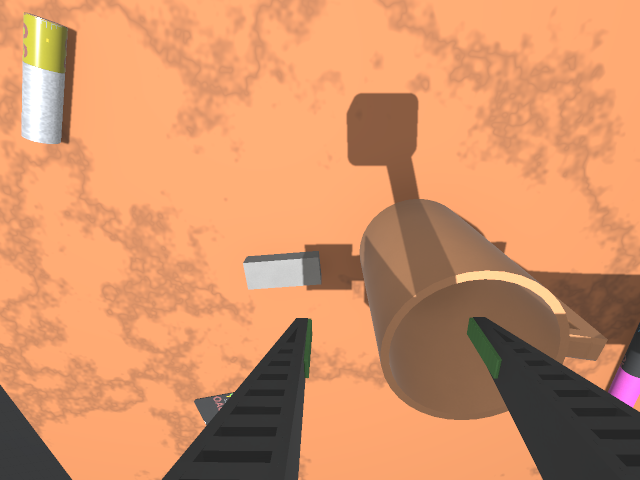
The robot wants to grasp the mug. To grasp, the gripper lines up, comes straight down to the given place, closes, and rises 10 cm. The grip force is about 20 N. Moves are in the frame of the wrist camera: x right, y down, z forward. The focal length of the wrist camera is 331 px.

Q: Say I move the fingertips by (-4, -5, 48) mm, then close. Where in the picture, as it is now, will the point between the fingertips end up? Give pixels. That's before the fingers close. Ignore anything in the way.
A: (363, 293)

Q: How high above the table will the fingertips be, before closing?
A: 56 mm

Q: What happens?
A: It's held firmly, and lifts cleanly.

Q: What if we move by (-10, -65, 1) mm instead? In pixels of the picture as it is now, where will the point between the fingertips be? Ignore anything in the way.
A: (362, 161)

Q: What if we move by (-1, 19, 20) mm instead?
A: (378, 355)

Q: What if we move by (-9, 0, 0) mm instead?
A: (366, 325)

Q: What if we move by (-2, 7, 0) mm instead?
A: (384, 343)
